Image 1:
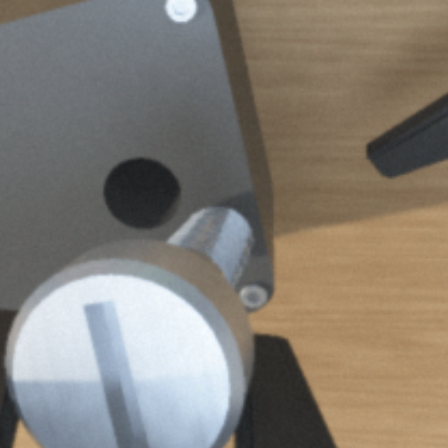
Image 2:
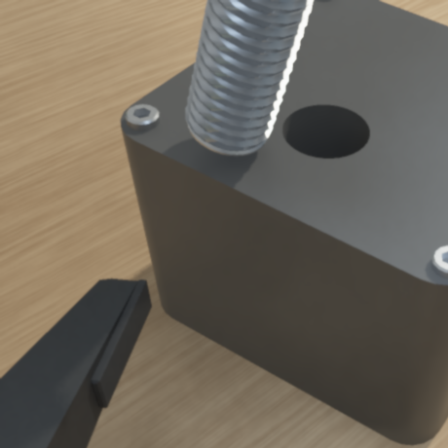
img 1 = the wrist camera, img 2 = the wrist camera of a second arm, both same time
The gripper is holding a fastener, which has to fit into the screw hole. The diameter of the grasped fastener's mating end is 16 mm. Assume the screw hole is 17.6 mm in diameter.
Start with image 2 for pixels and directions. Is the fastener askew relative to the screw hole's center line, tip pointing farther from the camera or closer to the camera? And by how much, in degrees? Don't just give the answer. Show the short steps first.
If it were straight, the fastener would be seen about 53° from end-on
It's seen about 45° from end-on
Its back end leans 53 - 45 = 8° closer to the camera, so its tip points farther from the camera
So: Farther, 8°
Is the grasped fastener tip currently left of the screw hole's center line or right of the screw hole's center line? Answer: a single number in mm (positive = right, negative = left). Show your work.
Tip at [227, 126], screw hole at [326, 130]
Gap along the axis ≈ 4.2 mm
Pushed straight in, it lands at [229, 143]
Its miss has a component of 97.6 px left
Scale that way ≈ 5.16 px/mm
Offset = 97.6 / 5.16 = 18.9 mm
So: -18.9
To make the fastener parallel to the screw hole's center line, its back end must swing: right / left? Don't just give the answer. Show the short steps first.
Tip at [227, 126]
20 mm back along its center line: [248, 43]
If it were straight, that would be at [218, 27]
The difference has a component of 30.6 px right
At about 6.1 px/mm, that's 30.6 / 6.1 = 5.0 mm
Its back end leans asin(5.0 / 20) = 14° that way, so its tip points left
So: Left
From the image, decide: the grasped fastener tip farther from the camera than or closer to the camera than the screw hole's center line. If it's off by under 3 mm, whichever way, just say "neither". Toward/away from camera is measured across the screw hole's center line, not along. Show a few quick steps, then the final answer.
Image 2: tip at [227, 126], screw hole at [326, 130]
Image 1: tip at [218, 240], screw hole at [142, 194]
Let g be the gap along the axis, d the offset away from image 2's camera, and s the offset to the right in image 2
s ≈ -18.9 mm
In image 2 it looks -0.1 mm out along the axis: 0.8 g + 0.6 d + 0.05 s = -0.1
In image 1 it looks 4.8 mm out along the axis: 0.43 g + 0.83 d - 0.34 s = 4.8
Solving: g = 4.1 mm, d = -4.1 mm
So: Closer
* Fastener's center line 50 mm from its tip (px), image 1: [176, 299]
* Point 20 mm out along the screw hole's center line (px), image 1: [129, 235]
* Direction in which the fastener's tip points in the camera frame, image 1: [0.23, -0.27, 0.93]
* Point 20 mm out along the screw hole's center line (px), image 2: [329, 39]
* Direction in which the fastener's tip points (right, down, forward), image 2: [-0.35, 0.51, 0.78]
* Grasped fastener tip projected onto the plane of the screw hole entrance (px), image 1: [219, 231]
